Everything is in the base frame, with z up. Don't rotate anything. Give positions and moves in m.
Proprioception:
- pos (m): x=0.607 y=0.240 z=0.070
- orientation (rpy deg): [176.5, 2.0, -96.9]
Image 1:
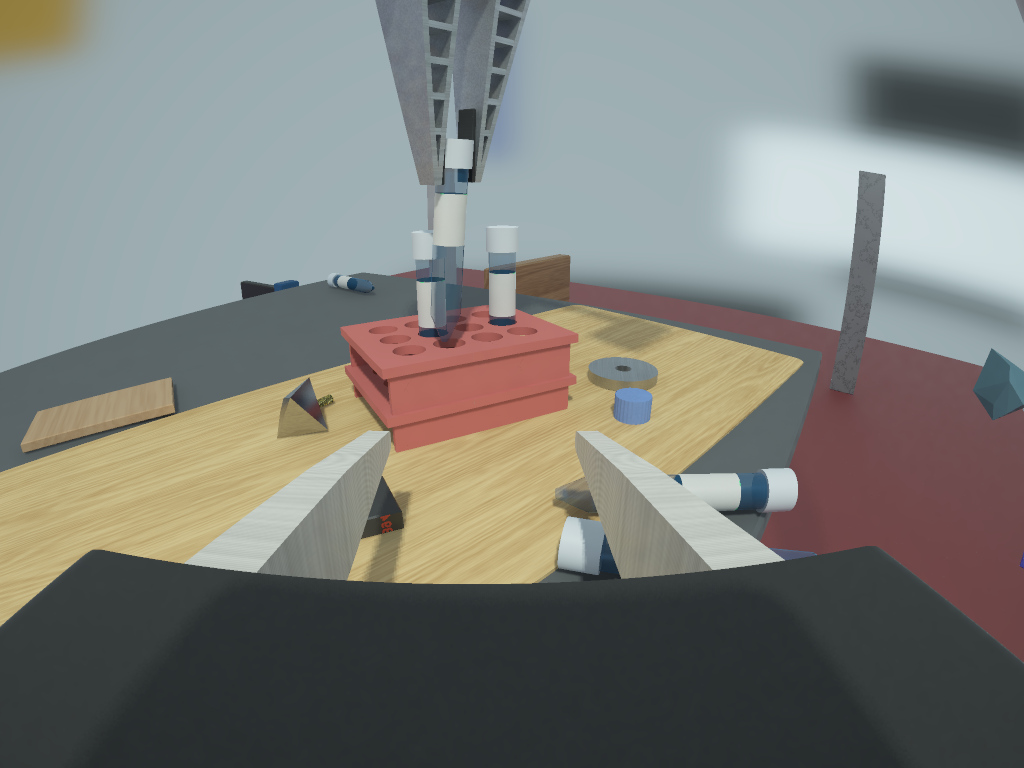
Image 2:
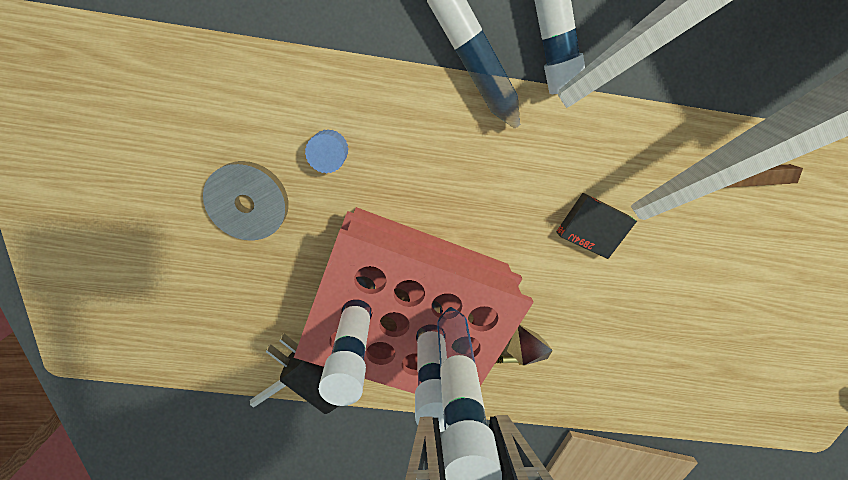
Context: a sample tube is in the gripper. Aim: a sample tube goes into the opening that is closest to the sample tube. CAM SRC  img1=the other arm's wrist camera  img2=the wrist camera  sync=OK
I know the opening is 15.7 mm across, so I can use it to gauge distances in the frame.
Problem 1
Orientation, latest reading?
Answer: [176.5, 2.0, -96.9]

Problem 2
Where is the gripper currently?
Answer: x=0.607 y=0.240 z=0.070
